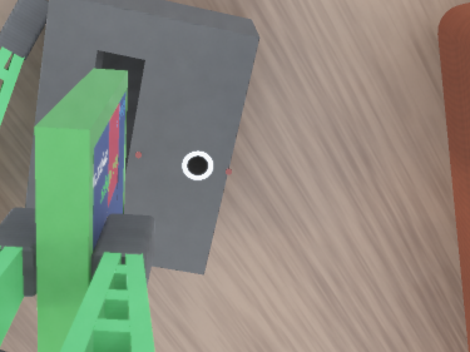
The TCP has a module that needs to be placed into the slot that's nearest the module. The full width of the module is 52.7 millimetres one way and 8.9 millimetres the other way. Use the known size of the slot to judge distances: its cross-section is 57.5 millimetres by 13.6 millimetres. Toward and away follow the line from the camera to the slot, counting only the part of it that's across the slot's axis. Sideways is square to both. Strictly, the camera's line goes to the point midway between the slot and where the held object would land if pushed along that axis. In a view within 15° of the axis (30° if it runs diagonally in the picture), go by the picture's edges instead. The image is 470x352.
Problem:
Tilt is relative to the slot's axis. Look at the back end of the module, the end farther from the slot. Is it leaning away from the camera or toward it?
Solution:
Toward it
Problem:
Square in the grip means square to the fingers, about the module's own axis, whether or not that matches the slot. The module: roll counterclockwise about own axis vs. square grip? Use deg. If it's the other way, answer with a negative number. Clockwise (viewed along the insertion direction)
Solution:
0
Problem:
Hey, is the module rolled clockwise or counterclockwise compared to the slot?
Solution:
counterclockwise
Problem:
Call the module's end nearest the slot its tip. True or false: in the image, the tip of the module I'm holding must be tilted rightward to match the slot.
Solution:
False
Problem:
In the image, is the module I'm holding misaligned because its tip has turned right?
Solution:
Yes
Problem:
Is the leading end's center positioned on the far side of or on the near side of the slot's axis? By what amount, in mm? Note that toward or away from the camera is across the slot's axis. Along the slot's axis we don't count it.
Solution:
3 mm to the near side
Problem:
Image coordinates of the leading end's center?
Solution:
[108, 167]
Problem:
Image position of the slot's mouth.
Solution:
[106, 148]
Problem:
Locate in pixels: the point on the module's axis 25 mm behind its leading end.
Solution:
[96, 196]
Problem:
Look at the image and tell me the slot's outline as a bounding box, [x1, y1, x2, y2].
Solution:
[71, 50, 145, 236]
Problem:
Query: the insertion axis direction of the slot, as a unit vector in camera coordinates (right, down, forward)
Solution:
[-0.06, -0.39, 0.92]
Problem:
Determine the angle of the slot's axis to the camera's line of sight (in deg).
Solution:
21
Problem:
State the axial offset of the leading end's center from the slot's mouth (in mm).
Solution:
21
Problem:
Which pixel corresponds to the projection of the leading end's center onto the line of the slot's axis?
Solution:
[97, 174]
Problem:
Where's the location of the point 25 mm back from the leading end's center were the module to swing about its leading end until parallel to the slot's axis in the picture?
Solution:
[96, 206]
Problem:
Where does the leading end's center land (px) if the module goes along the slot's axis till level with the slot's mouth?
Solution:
[116, 141]
